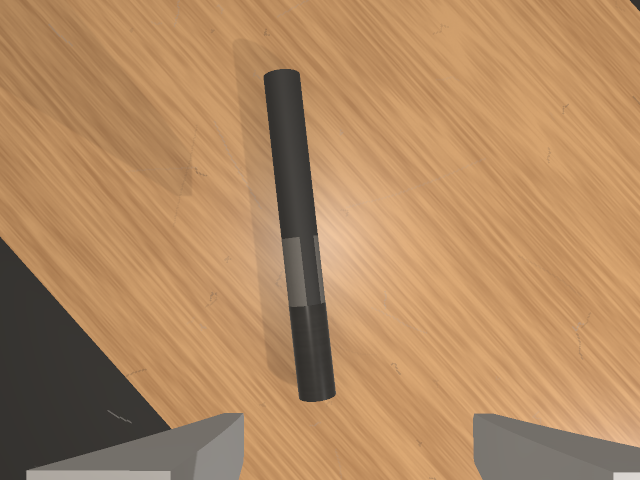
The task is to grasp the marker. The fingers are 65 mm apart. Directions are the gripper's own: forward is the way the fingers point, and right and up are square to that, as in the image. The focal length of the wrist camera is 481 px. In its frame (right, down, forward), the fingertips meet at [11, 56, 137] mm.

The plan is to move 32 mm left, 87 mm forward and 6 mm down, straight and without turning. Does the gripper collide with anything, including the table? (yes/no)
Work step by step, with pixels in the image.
Path of the gripper's tip: [358, 436] to [276, 375]
Height above the table: 80 mm to -7 mm
After 86 mm, a finger hits the table at [360, 390].
Answer: yes
